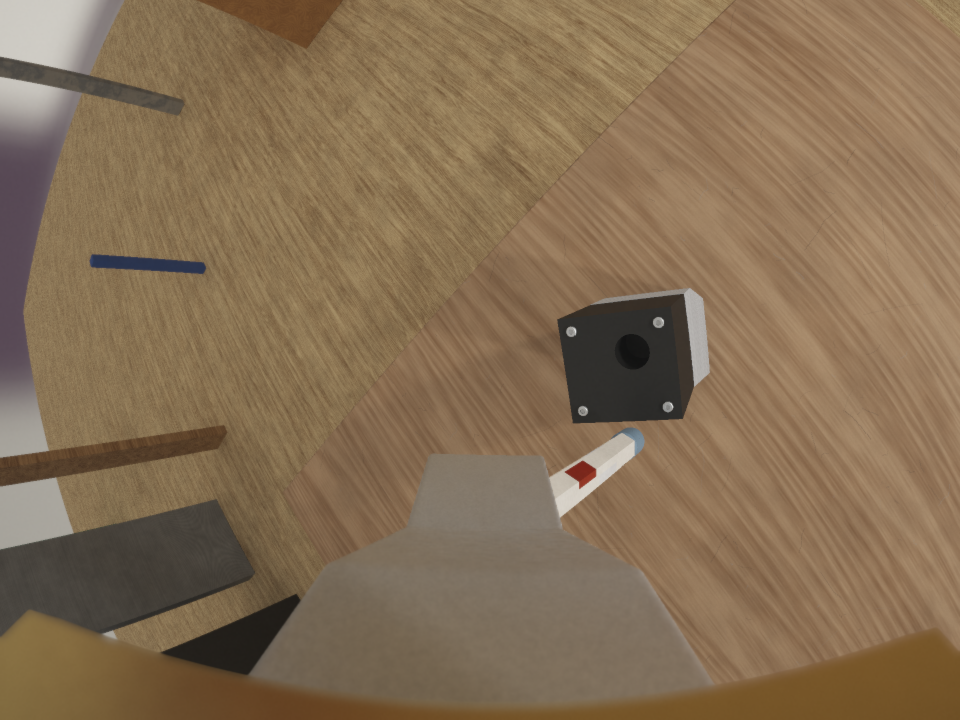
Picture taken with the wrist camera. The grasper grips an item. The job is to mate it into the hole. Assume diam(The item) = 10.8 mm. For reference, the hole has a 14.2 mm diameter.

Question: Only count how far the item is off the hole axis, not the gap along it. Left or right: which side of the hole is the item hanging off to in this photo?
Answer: right

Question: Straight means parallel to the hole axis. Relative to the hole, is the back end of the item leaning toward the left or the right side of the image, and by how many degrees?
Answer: Toward the left side, 3 degrees

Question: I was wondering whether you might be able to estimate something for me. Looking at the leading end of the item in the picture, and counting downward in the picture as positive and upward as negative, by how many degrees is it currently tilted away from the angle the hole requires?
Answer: +10°

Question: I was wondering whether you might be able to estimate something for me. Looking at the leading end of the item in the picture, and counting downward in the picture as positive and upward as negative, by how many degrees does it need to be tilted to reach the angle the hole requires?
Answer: -10°

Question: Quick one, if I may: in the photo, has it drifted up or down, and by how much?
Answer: Down, 31.8 mm
